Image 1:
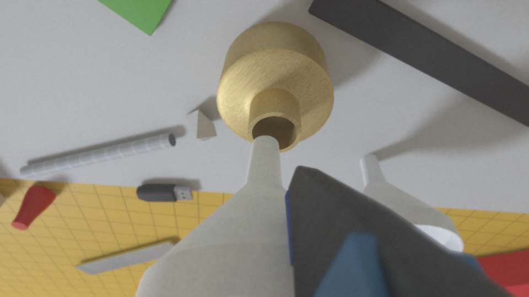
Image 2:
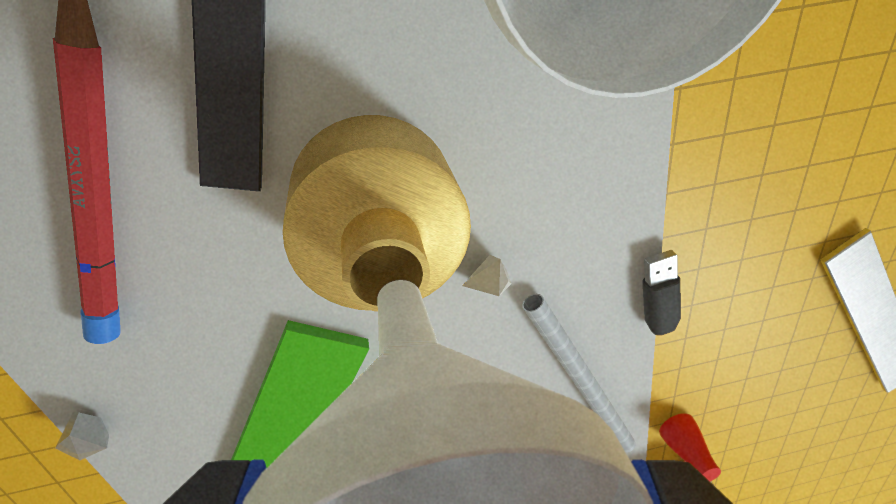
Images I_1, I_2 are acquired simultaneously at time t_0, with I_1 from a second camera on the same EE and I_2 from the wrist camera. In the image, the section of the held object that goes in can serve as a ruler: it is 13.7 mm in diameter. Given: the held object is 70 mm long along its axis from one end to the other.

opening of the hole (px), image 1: [274, 134]
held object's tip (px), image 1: [265, 145]
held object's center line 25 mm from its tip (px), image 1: [263, 194]
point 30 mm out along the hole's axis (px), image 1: [274, 191]
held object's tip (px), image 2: [399, 297]
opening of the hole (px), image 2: [386, 277]
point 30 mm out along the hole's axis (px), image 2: [400, 357]
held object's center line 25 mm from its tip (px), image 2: [412, 367]
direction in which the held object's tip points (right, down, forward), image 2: [-0.19, -0.52, 0.83]
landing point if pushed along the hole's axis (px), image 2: [396, 286]
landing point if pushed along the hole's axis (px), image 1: [265, 136]

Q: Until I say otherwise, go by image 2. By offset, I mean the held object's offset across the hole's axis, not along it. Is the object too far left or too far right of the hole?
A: right

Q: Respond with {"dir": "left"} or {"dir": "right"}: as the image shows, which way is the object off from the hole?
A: {"dir": "right"}

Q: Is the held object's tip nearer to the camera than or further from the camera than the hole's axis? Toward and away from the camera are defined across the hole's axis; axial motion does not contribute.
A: further

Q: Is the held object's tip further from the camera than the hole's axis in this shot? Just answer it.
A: yes

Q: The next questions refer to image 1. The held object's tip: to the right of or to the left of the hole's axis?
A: left
